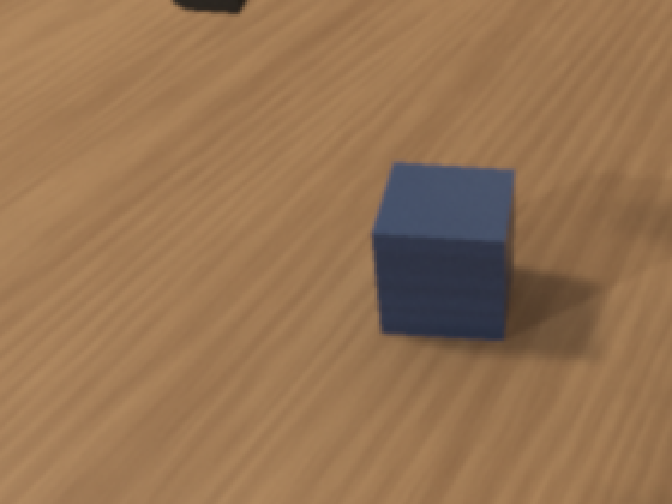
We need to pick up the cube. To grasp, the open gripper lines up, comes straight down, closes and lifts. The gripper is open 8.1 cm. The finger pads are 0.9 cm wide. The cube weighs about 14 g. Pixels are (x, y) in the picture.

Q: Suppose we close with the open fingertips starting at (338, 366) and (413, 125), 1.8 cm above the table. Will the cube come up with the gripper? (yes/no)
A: yes
